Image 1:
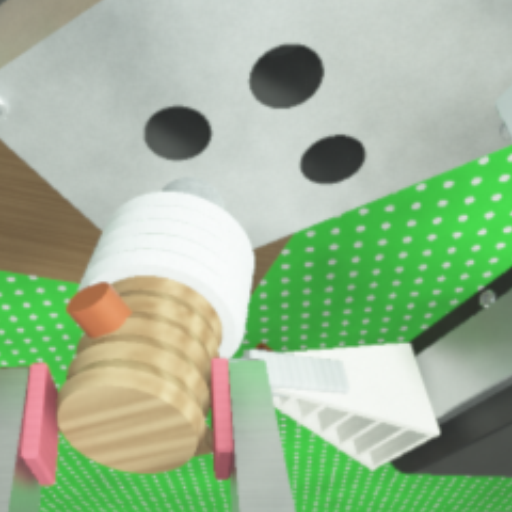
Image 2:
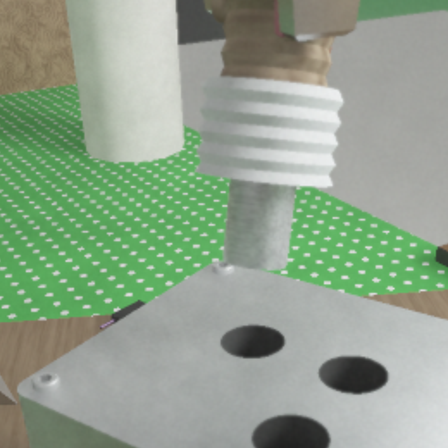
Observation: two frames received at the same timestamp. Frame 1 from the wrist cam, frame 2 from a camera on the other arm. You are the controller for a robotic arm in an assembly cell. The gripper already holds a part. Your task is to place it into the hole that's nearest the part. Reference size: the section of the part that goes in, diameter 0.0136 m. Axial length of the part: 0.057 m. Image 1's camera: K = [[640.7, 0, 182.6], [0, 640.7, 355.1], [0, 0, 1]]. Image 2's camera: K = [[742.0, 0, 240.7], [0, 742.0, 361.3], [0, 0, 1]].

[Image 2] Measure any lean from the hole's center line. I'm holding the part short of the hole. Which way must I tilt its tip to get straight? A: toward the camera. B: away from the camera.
B
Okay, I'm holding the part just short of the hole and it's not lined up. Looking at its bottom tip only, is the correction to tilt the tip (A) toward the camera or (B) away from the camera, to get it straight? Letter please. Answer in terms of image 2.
B
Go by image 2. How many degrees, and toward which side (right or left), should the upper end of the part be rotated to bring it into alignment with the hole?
7° to the left
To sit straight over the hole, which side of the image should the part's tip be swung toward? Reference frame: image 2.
Right
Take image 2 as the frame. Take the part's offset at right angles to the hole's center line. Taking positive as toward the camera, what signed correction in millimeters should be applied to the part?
-2 mm
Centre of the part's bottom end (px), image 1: [191, 205]
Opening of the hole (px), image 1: [177, 134]
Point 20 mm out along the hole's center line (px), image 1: [179, 203]
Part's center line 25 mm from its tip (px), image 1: [168, 285]
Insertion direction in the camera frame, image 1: [-0.02, -0.86, 0.51]
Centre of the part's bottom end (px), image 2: [254, 263]
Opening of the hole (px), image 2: [252, 341]
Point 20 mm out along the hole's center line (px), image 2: [251, 261]
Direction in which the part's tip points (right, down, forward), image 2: [-0.10, 0.95, 0.30]
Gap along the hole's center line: 20 mm
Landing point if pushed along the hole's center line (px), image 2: [256, 346]
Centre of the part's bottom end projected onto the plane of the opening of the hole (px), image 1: [188, 135]
